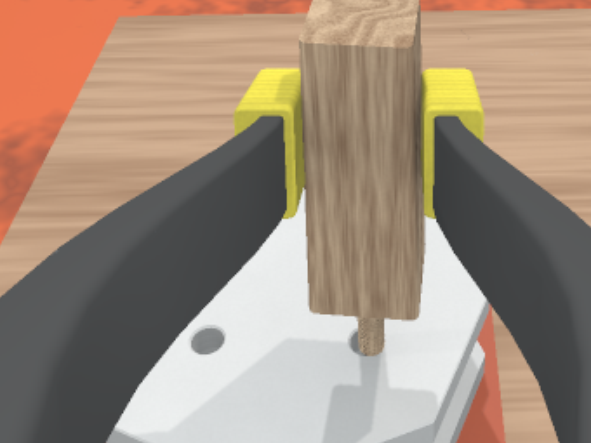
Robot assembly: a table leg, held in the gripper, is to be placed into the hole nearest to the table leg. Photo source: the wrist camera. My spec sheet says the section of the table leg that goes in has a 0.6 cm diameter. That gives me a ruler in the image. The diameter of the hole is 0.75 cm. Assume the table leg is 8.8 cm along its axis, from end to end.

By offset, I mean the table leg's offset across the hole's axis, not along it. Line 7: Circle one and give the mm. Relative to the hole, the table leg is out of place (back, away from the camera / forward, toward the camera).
Forward, toward the camera, 2 mm

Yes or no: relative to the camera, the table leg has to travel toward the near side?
No

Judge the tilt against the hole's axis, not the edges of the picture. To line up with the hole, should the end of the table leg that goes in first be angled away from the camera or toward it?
toward

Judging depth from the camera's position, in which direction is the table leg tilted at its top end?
Toward the camera's position

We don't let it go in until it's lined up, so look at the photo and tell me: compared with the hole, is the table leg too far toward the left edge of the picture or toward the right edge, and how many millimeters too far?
Toward the right edge, 1 mm

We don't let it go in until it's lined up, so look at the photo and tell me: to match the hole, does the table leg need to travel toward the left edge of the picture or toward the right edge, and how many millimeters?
Toward the left edge, 1 mm
